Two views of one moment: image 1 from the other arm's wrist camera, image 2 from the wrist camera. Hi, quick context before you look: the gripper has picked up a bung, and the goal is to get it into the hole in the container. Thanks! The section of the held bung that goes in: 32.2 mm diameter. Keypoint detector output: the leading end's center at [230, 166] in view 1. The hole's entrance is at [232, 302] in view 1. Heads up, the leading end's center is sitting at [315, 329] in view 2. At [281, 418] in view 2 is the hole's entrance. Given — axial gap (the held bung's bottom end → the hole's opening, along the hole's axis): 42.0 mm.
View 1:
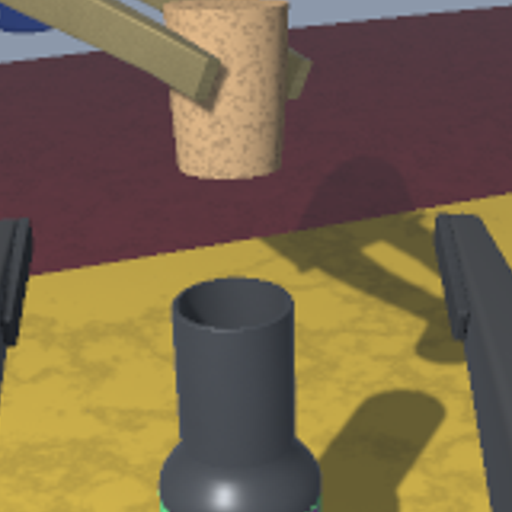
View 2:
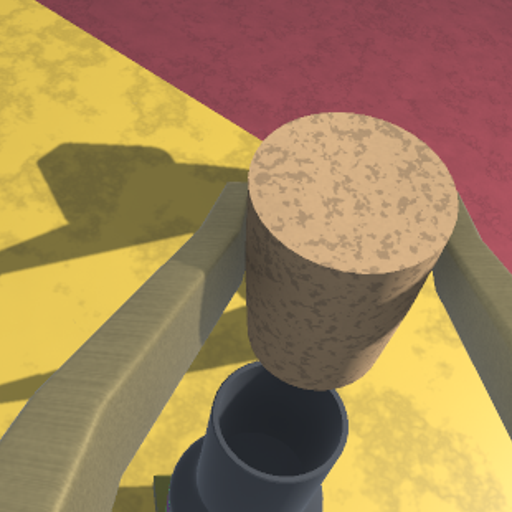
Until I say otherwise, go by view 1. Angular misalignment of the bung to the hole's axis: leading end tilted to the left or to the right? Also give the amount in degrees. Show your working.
Leading end at [230, 166]
30 mm back along its center line: [227, 59]
If it were straight, that would be at [225, 61]
The difference has a component of 1.7 px to the right
At about 3.68 px/mm, that's 1.7 / 3.68 = 0.5 mm
Its top leans asin(0.5 / 30) = 1° that way, so its leading end points to the left
So: 1° left
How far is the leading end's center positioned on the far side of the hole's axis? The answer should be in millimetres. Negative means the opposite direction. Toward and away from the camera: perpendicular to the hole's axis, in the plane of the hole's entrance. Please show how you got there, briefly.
View 1: leading end at [230, 166], hole at [232, 302]
View 2: leading end at [315, 329], hole at [281, 418]
Let g be the gap along the axis, d the offset away from view 1's camera, and s the offset to the right in view 1
s ≈ 1.0 mm
In view 1 it looks 37.8 mm out along the axis: 0.9 g + 0.43 d = 37.8
In view 2 it looks 20.0 mm out along the axis: 0.46 g - 0.76 d + 0.46 s = 20.0
Solving: g = 42.1 mm, d = -0.2 mm
So: -0.2
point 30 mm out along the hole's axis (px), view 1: [228, 206]
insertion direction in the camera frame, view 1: [0.04, 0.94, 0.33]
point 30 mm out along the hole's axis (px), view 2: [306, 361]
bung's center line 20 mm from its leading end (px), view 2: [330, 275]
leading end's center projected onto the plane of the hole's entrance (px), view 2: [279, 415]
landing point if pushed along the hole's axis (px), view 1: [235, 302]
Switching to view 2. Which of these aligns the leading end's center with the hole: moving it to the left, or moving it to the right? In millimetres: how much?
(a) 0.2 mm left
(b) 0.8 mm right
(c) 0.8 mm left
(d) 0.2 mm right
b
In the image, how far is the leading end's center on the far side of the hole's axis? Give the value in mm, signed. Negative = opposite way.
0.6
